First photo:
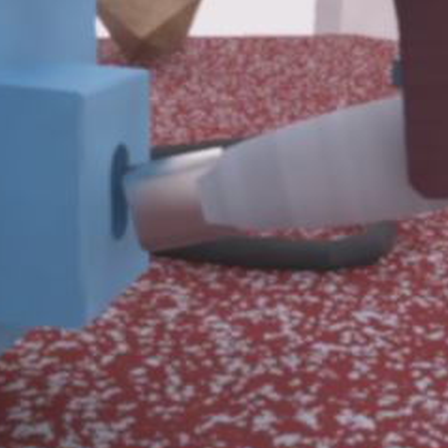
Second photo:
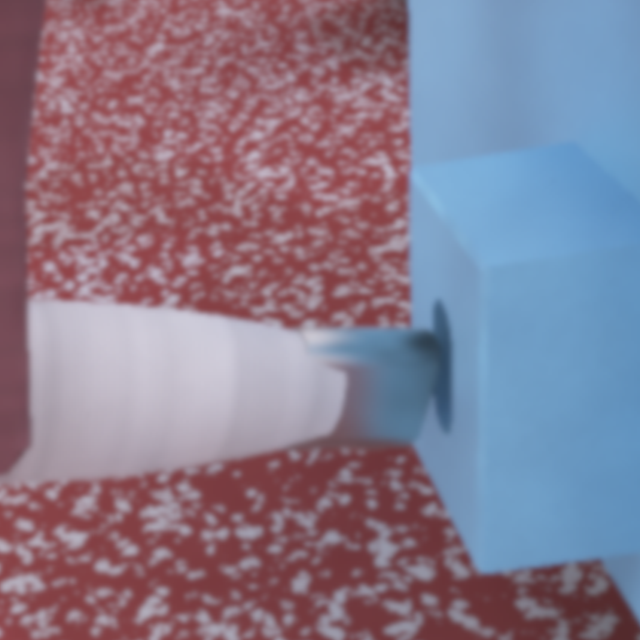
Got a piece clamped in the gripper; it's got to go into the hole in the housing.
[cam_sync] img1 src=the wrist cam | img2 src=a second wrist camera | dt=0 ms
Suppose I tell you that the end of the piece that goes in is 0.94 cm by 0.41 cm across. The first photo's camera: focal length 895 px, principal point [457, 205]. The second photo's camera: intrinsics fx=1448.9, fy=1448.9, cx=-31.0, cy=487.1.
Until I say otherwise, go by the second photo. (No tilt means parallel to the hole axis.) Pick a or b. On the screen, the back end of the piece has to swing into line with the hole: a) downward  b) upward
a
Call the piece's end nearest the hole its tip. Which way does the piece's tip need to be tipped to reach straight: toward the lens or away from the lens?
Toward the lens, by 17.1°.
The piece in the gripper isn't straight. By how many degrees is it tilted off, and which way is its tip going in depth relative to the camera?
17.1°, tip away from the camera
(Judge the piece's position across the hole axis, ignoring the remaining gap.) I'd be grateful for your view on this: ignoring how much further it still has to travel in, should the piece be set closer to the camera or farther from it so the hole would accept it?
closer
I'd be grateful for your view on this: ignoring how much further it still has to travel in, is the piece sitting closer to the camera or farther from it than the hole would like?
farther
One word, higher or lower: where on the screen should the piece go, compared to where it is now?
higher
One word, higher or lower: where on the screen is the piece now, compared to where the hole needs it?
lower
